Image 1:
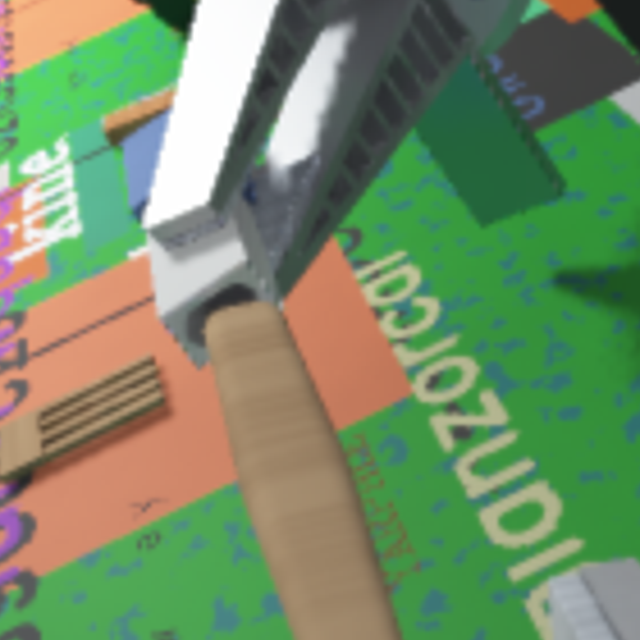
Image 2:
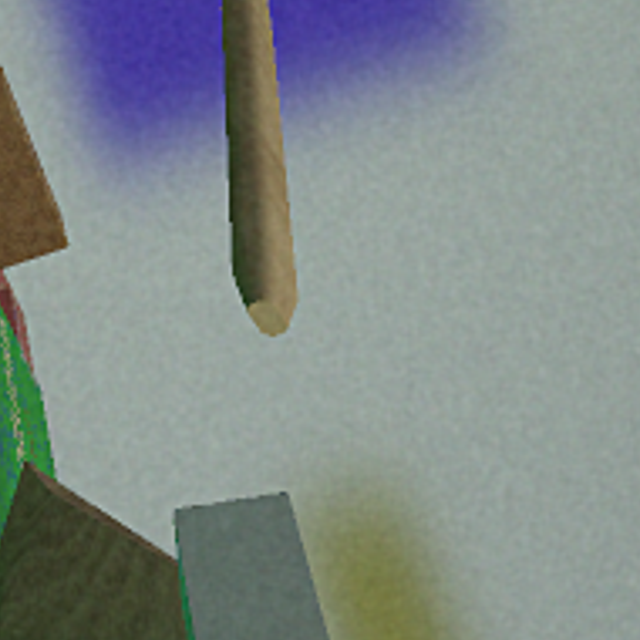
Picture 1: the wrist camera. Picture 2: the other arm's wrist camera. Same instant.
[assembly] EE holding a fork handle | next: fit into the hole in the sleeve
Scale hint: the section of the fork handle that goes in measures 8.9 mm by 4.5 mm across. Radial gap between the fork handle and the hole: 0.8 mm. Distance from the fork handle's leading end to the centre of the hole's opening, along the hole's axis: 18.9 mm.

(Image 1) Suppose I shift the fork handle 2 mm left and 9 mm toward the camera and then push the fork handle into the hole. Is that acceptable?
Not yet. That move goes the wrong way. Swing the fork handle's tail end 11° away from the camera, pivoting on its leading end. Roll it 24° counterclockwise, as seen from its tail end. Move the fork handle 2 mm left and 9 mm away from the camera. Then push it straight in.
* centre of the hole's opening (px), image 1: (222, 315)
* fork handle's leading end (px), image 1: (241, 316)
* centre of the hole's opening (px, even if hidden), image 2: (231, 545)
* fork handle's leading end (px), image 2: (267, 319)
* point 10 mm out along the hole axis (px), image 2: (209, 444)
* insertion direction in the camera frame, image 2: [0.12, 0.61, -0.78]
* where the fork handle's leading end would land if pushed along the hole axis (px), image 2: (321, 494)
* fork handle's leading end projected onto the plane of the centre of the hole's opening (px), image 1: (223, 249)
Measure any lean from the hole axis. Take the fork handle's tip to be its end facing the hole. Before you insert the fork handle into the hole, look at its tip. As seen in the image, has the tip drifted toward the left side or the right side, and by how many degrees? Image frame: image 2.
The left side, 10 degrees
